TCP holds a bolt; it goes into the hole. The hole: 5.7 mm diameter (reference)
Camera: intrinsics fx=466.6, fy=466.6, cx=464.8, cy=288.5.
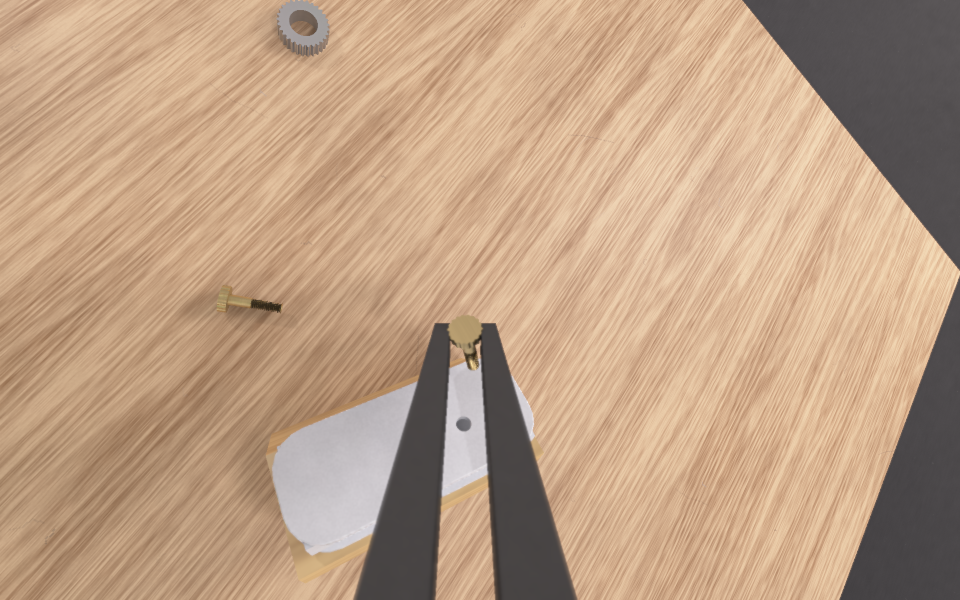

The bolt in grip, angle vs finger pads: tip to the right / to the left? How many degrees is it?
7 degrees right

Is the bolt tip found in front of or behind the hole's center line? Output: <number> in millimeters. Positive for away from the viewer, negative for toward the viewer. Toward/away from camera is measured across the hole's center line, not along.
21.7

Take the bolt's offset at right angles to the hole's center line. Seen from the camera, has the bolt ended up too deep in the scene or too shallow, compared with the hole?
Too deep

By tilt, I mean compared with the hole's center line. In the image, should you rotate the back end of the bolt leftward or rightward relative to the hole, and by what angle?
Rightward, 14°

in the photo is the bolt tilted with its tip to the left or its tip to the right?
right

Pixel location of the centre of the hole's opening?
[463, 423]

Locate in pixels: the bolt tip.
[473, 365]

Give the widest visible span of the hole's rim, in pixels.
16

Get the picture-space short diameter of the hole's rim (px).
15

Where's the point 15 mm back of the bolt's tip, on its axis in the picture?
[468, 345]

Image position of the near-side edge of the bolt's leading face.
[471, 370]

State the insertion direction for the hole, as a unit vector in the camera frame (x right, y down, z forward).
[-0.12, 0.58, 0.80]

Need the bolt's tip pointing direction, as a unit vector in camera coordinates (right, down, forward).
[0.12, 0.61, 0.78]

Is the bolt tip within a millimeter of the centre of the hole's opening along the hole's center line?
No

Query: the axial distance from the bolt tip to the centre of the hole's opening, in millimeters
4.7

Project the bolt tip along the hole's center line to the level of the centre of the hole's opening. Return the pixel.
[471, 370]

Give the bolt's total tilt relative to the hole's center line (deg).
14
